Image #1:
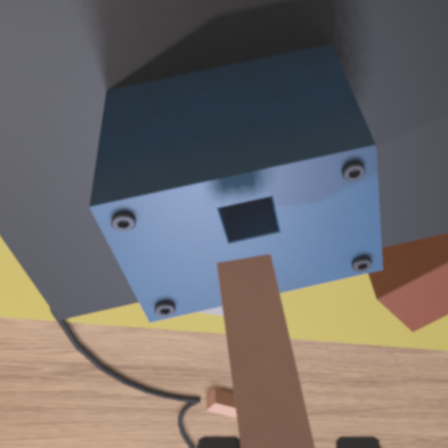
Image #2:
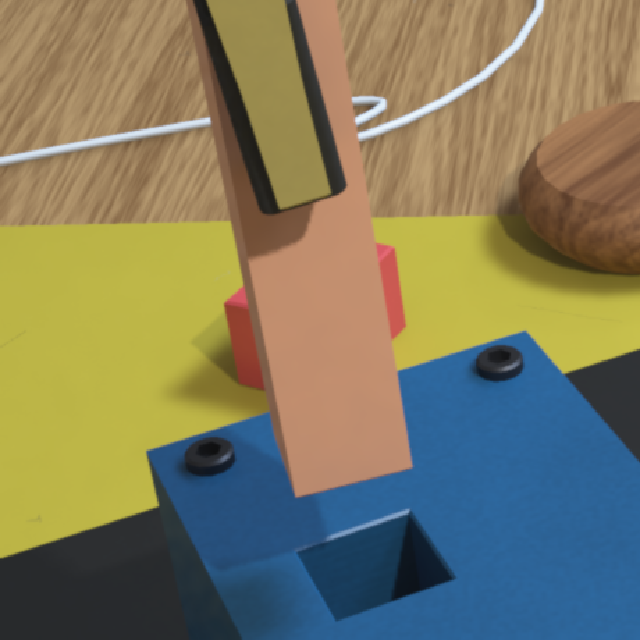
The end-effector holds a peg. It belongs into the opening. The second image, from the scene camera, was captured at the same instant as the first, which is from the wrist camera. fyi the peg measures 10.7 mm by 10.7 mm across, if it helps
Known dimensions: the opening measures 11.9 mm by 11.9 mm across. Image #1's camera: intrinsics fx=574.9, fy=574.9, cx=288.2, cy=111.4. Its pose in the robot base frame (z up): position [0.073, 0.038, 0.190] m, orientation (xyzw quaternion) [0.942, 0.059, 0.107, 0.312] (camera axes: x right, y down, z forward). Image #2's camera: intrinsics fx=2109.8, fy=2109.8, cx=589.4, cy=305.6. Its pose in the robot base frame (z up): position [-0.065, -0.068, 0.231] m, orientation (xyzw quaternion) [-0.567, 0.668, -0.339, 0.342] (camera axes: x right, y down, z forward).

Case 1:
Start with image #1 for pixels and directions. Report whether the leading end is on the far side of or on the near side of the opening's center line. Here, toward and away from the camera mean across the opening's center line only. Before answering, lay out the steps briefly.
Image #1: leading end at (245, 274), opening at (249, 220)
Image #2: leading end at (342, 454), opening at (373, 563)
Let g be the gap along the axis, d the offset away from image #1's camera, and s the offset to the right in image #1
s ≈ -2.6 mm
In image #1 it looks 10.4 mm out along the axis: 0.75 g + 0.67 d + 0.01 s = 10.4
In image #2 it looks -1.1 mm across the axis (right is positive): 0.99 d - 0.16 s = -1.1
Solving: g = 15.3 mm, d = -1.5 mm
Final answer: Near side

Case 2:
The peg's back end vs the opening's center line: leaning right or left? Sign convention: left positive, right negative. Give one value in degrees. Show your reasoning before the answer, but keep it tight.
Leading end at (245, 274)
30 mm back along its center line: (271, 425)
If it were straight, that would be at (264, 427)
The difference has a component of 7.2 px right
At about 6.25 px/mm, that's 7.2 / 6.25 = 1.2 mm
Its back end leans asin(1.2 / 30) = 2° that way, so its leading end points left
Final answer: -2

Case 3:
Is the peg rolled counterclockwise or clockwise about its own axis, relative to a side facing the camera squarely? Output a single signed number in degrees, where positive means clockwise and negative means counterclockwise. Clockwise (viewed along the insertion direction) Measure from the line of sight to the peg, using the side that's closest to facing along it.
3

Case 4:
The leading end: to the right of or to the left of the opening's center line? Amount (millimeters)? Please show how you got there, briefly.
Leading end at (245, 274), opening at (249, 220)
Gap along the axis ≈ 15.3 mm
Pushed straight in, it lands at (237, 217)
Its miss has a component of 11.5 px left
Scale that way ≈ 4.49 px/mm
Offset = 11.5 / 4.49 = 2.6 mm
Final answer: Left, 2.6 mm

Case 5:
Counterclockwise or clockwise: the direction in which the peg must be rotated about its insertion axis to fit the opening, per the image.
counterclockwise

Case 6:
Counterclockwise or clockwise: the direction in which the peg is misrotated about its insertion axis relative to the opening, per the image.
clockwise
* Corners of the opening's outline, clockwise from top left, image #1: (218, 208), (271, 196), (279, 231), (229, 242)
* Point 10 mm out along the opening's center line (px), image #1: (255, 255)
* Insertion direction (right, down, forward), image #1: [-0.17, -0.60, 0.78]
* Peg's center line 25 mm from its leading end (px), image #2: (298, 214)
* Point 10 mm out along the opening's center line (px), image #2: (359, 481)
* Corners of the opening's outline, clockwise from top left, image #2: (295, 549), (408, 510), (453, 577), (335, 619)
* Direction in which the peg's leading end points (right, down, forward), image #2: [0.09, 0.86, 0.51]
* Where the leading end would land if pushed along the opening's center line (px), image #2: (364, 583)

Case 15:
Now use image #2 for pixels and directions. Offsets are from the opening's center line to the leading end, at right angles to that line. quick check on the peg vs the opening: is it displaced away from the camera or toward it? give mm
toward the camera, 2.8 mm

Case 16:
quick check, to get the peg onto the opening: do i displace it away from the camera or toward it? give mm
away from the camera, 2.8 mm
